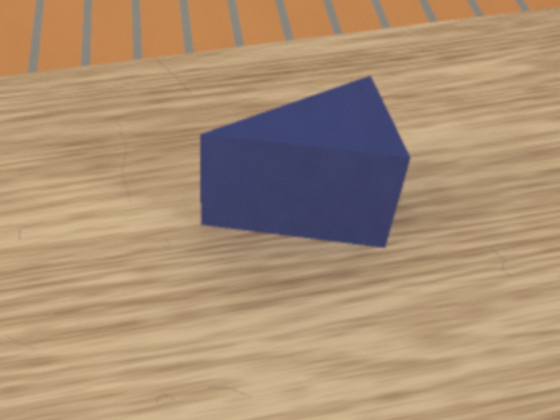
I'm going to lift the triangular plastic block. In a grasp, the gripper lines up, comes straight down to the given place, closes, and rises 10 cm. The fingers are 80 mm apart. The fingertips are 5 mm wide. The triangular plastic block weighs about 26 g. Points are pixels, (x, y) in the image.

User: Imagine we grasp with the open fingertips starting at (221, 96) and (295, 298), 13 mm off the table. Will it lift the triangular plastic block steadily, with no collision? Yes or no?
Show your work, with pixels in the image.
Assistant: Way in: clear.
The fingers overlap it by 21 mm from their tips.
Width at the pads: 12 mm
Once gripped, the pads press on it about 20° from head-on.
Weight: about 26 g
Center of mass: (319, 169), 18 mm horizontally from the middle of where it's gripped
The pads can hold that.
Answer: Yes
